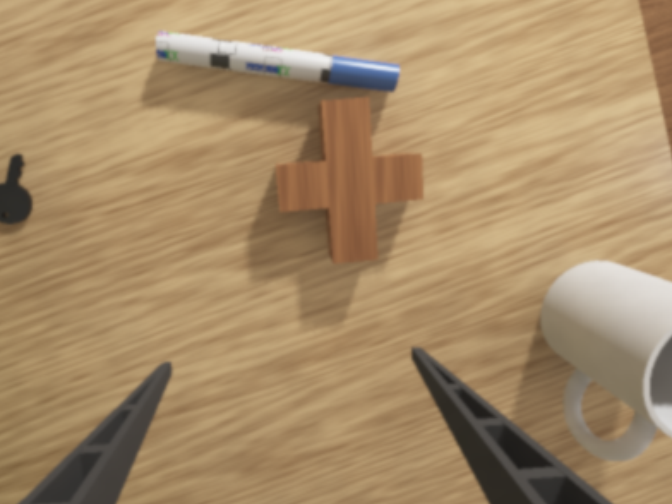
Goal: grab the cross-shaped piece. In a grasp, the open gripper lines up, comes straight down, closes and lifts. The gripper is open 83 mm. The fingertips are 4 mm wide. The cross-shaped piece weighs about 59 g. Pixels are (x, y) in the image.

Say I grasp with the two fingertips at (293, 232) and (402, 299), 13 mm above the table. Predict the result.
It slips out as the fingers close.
